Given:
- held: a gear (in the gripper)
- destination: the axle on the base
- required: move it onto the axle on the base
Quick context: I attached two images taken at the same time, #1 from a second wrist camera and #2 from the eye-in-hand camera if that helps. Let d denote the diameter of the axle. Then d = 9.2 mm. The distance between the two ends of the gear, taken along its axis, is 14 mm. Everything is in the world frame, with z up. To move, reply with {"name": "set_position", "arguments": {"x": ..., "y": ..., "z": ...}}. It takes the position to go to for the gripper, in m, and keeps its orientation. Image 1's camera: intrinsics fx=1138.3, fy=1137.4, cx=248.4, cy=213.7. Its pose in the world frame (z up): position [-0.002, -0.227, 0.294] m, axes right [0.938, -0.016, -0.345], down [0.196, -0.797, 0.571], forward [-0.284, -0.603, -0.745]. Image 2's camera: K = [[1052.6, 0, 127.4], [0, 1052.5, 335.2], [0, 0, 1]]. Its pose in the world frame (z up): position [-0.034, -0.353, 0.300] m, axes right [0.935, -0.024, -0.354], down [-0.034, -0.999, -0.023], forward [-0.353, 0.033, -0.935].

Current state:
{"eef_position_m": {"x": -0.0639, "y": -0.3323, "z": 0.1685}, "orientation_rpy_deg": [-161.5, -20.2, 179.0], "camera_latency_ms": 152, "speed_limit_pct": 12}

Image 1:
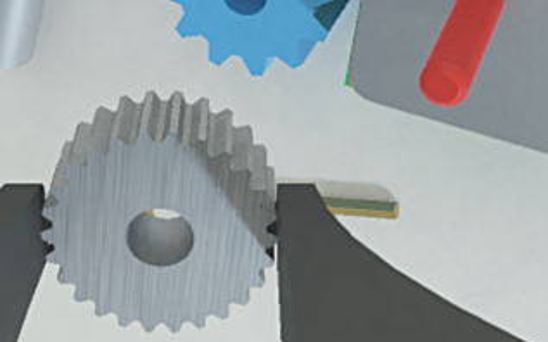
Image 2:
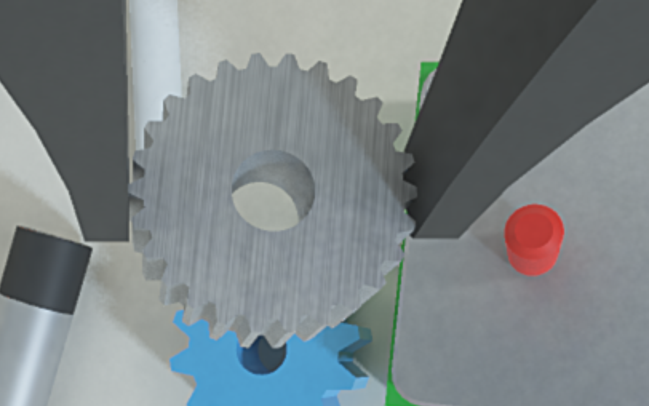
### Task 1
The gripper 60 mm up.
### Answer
{"name": "set_position", "arguments": {"x": -0.0639, "y": -0.3323, "z": 0.2285}}
